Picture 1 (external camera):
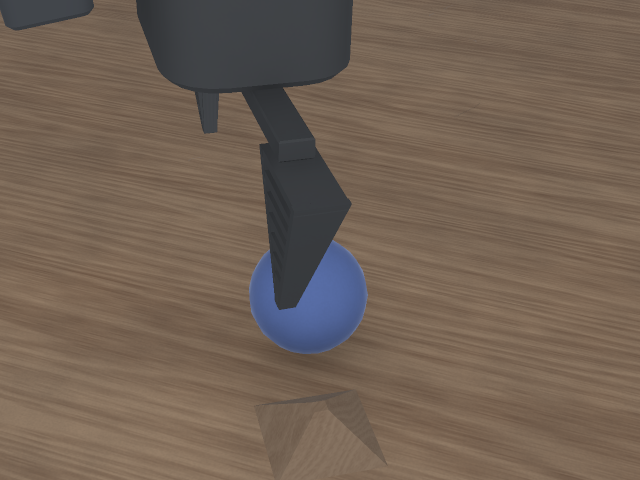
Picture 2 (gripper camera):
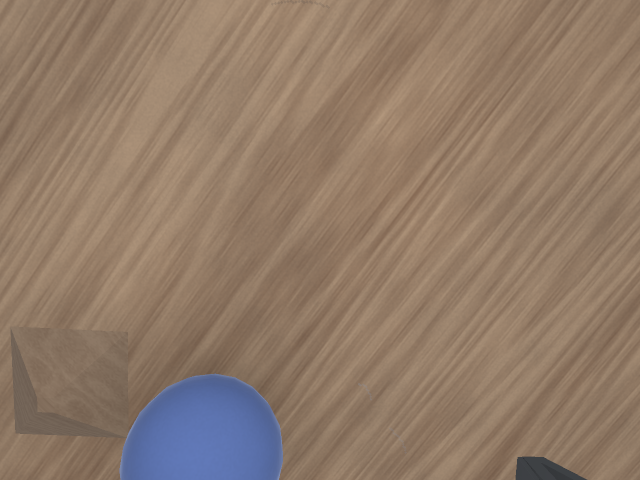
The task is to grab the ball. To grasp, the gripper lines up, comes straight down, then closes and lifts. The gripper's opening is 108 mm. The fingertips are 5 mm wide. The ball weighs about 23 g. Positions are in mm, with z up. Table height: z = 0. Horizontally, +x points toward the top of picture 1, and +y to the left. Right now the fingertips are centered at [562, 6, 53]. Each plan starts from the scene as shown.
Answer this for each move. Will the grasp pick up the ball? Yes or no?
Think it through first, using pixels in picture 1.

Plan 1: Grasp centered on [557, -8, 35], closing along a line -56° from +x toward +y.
Open fingertips: [137, 307] and [404, 213]
Their height above the table: 35 mm
Way in: clear.
The fingers overlap it by 6 mm from their tips.
They meet a corner or a slope.
That's too steep for friction to hold.
Answer: No

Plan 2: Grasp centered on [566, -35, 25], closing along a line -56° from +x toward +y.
Open fingertips: [225, 315] and [469, 224]
Their height above the table: 25 mm
Way in: clear.
The fingers overlap it by 16 mm from their tips.
Width at the pads: 39 mm
Once gripped, the pads press on it about 10° from head-on.
Weight: about 23 g
Center of mass: [308, 294], 1 mm horizontally from the middle of where it's gripped
The pads can hold that.
Answer: Yes
